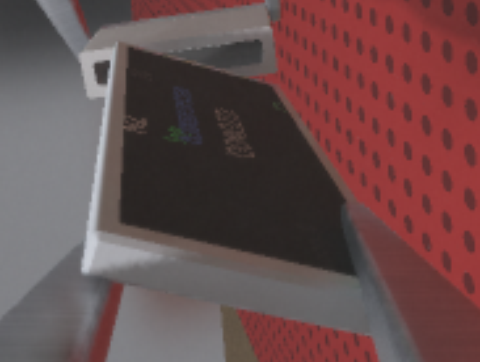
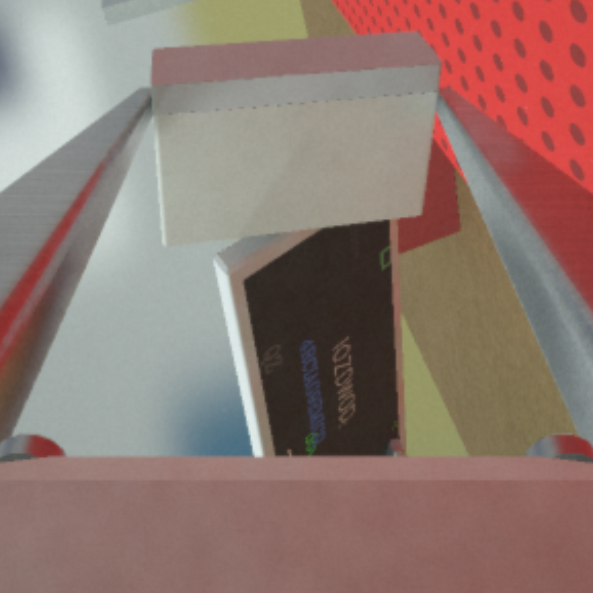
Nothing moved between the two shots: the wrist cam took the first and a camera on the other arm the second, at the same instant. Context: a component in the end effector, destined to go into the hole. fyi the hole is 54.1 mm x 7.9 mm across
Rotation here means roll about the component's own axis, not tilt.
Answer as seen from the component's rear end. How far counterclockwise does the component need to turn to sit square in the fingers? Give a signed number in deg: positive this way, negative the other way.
18
